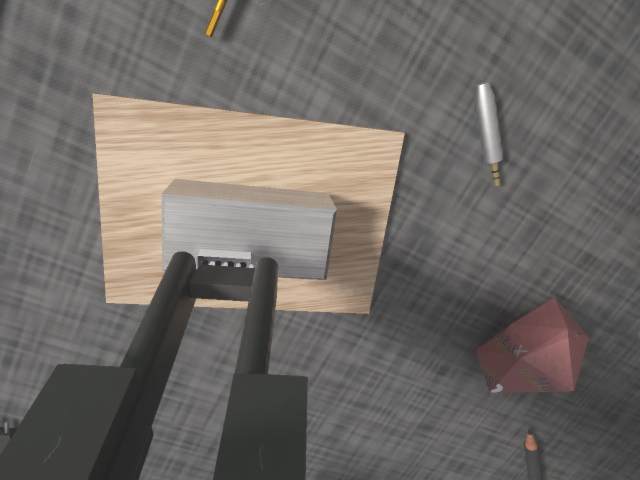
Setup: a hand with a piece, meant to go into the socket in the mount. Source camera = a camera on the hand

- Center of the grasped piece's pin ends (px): [232, 265]
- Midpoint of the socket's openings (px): [224, 264]
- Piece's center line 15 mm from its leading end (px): [224, 282]
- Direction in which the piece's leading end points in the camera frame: [-0.04, -0.36, 0.93]
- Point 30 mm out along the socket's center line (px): [216, 301]

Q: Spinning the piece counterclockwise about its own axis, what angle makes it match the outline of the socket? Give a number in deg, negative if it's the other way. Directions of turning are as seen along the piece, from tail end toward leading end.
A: -2

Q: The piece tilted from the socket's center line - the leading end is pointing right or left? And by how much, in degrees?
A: 6 degrees right

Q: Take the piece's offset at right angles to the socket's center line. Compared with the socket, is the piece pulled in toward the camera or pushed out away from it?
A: Pulled in
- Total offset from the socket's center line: 4.6 mm
